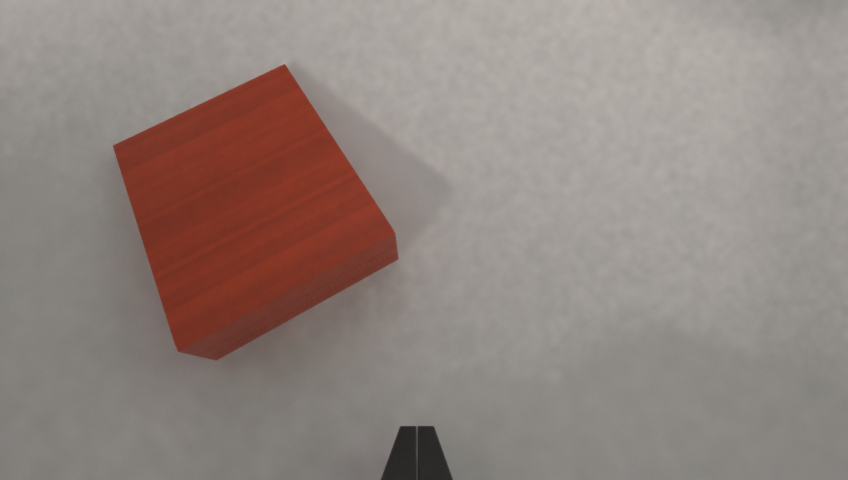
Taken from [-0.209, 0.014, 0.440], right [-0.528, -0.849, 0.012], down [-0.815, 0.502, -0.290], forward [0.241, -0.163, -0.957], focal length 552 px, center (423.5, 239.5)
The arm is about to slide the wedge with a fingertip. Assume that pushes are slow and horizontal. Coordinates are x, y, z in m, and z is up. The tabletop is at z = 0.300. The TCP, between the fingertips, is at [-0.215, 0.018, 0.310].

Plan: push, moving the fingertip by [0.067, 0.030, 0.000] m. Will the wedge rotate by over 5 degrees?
Yes.

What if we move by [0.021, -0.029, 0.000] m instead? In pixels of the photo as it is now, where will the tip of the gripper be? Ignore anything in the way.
[474, 291]
